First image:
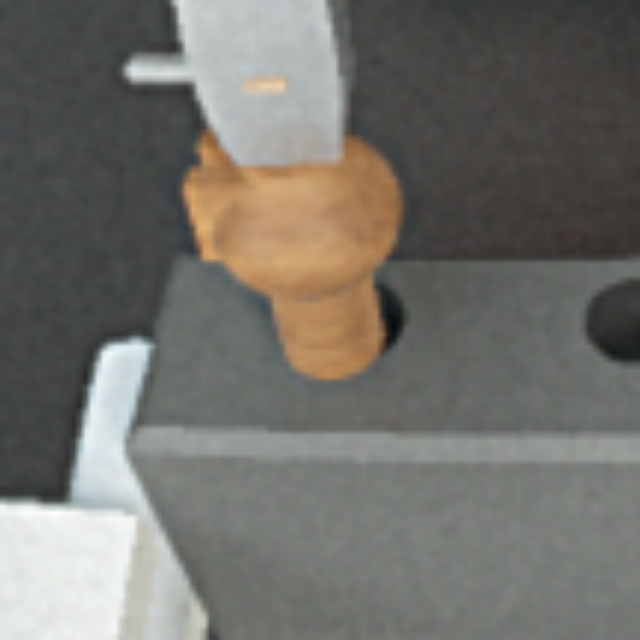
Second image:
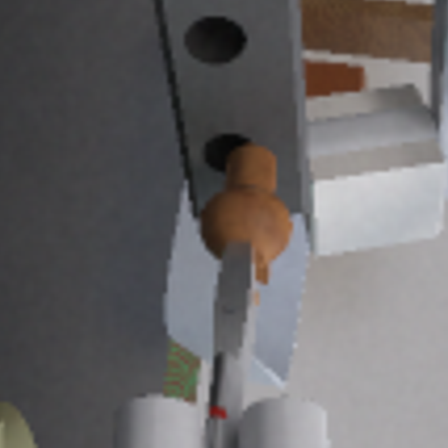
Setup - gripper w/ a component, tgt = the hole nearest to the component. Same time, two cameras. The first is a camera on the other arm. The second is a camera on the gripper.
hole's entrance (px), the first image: (350, 321)
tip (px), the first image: (334, 344)
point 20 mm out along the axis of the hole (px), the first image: (307, 144)
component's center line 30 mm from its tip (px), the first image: (266, 29)
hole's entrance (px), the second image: (230, 154)
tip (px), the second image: (252, 161)
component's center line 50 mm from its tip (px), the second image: (222, 435)
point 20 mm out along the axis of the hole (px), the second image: (230, 248)
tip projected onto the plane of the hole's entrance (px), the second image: (252, 155)
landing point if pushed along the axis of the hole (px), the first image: (337, 355)
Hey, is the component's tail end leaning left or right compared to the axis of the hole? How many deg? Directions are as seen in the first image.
right, 1.3°
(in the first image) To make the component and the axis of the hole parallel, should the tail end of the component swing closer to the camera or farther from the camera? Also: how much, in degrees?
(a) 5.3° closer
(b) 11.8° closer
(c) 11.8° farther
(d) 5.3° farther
a
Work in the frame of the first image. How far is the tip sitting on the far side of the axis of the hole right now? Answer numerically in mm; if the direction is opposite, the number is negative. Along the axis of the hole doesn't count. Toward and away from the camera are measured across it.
-3.2
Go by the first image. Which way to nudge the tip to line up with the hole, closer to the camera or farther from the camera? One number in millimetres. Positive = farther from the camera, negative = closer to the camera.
3.2
